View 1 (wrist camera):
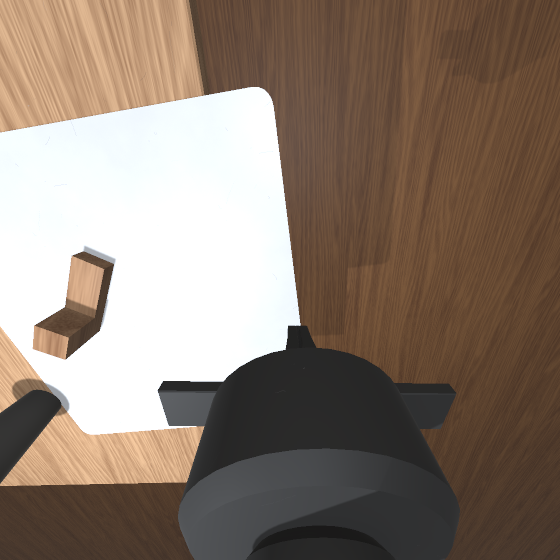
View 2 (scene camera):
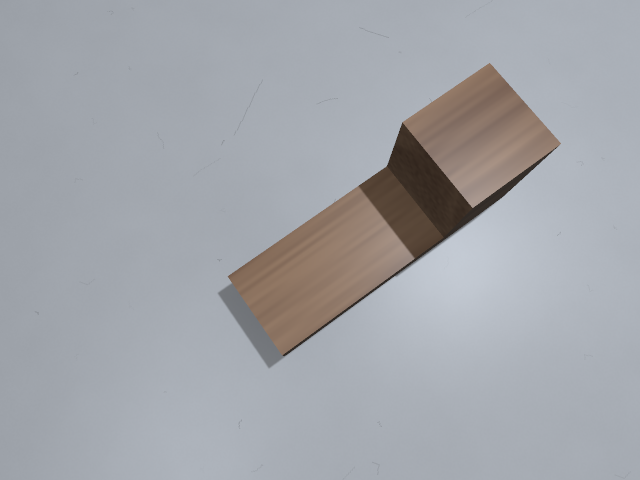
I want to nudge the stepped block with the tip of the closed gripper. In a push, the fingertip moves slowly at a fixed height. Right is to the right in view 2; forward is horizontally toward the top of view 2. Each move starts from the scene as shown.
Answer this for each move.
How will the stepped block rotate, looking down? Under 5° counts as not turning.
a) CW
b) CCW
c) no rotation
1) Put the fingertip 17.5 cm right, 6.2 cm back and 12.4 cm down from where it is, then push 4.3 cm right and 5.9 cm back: b
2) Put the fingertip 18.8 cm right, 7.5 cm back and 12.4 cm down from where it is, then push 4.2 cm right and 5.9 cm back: b
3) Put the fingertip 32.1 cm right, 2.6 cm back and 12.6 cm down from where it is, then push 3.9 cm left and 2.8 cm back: c
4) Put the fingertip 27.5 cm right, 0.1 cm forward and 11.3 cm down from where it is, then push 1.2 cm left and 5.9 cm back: a
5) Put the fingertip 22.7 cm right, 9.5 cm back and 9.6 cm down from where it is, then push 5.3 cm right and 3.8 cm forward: c
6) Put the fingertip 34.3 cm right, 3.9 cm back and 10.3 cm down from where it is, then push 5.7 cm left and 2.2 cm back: c
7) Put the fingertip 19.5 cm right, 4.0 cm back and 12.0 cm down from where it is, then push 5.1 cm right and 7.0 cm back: b
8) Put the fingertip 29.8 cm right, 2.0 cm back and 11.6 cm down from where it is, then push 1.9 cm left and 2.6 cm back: c
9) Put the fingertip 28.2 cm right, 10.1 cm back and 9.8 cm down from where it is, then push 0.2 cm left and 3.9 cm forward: b
